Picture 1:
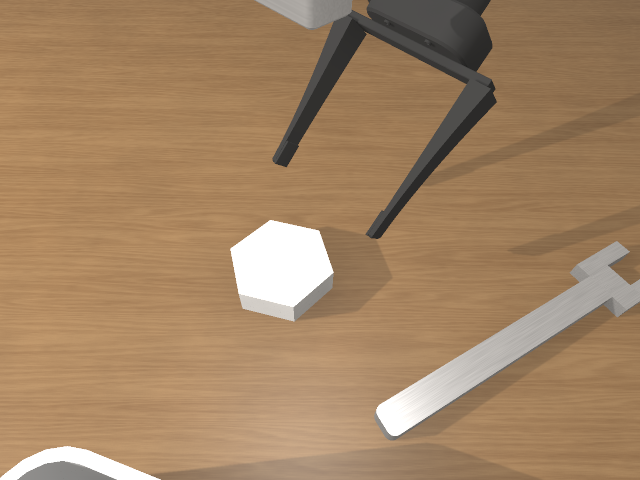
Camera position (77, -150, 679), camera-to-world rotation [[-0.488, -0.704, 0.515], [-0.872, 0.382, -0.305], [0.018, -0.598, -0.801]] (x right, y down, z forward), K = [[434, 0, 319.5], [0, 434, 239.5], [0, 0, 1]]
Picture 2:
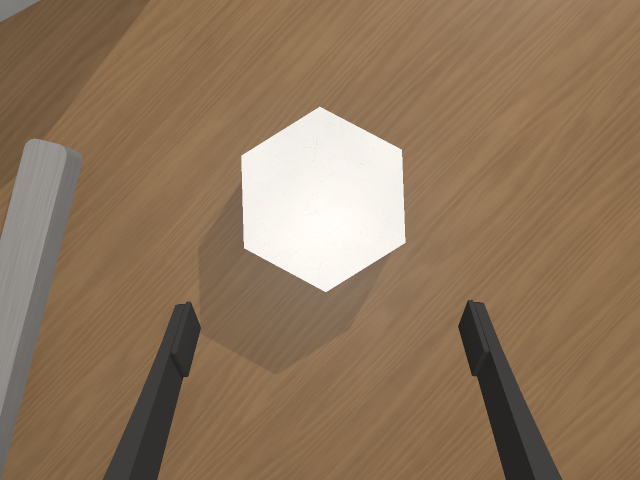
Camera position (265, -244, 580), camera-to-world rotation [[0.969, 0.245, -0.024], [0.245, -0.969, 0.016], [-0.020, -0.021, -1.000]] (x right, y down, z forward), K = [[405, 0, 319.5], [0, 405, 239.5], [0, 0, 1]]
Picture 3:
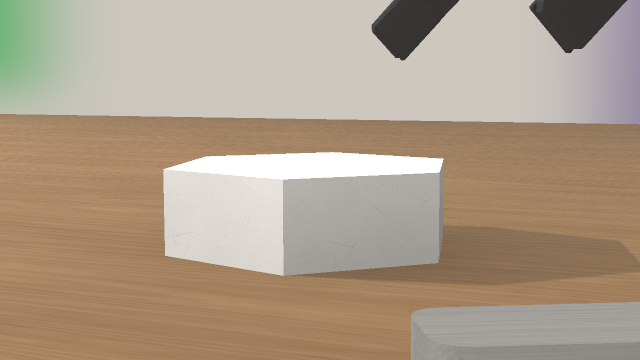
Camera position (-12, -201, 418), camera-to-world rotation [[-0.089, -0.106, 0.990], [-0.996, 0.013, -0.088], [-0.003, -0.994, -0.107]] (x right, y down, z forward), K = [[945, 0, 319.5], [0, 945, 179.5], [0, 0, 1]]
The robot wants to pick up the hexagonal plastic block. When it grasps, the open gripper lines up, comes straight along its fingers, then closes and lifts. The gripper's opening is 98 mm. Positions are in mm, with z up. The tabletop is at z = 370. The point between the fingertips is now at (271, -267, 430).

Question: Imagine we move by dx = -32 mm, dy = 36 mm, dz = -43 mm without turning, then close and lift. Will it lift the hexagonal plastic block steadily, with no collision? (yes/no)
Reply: no

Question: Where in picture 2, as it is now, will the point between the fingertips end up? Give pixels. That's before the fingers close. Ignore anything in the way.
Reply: (282, 209)
